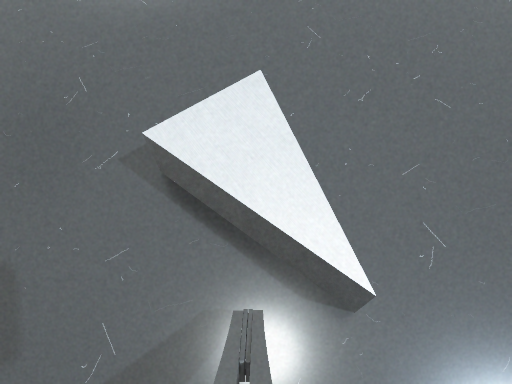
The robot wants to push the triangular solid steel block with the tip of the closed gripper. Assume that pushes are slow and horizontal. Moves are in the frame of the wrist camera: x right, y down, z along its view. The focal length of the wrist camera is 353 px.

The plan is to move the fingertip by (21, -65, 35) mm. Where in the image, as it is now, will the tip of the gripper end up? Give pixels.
(291, 163)

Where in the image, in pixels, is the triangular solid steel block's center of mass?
(251, 172)

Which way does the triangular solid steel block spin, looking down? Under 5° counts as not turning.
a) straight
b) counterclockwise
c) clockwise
b

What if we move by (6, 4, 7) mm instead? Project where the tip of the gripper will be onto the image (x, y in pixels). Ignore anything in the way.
(262, 321)

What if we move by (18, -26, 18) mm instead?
(288, 245)

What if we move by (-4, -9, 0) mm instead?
(238, 295)
